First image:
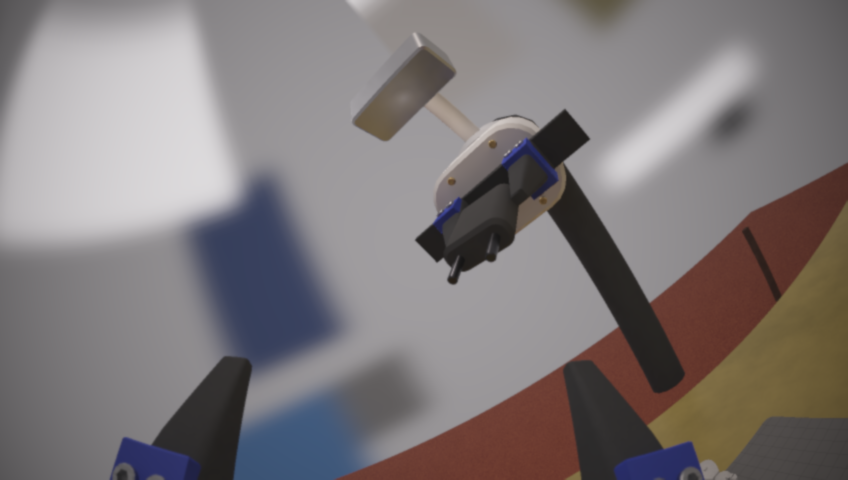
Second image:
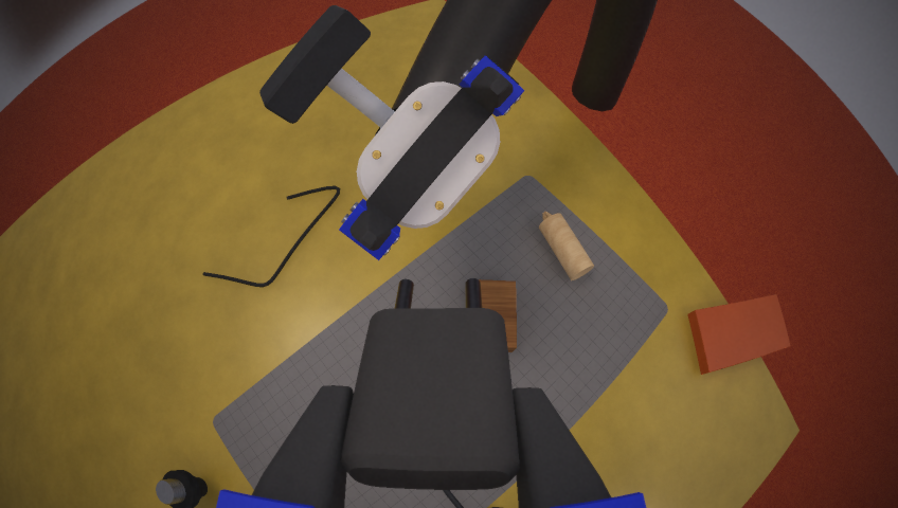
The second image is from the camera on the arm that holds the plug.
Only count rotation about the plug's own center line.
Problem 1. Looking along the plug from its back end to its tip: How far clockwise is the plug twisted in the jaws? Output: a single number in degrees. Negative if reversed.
-4
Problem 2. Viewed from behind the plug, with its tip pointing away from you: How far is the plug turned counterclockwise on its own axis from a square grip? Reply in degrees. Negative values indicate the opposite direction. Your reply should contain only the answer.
4
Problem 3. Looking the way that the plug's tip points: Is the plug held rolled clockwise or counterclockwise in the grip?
Counterclockwise
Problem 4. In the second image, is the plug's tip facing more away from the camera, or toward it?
Away
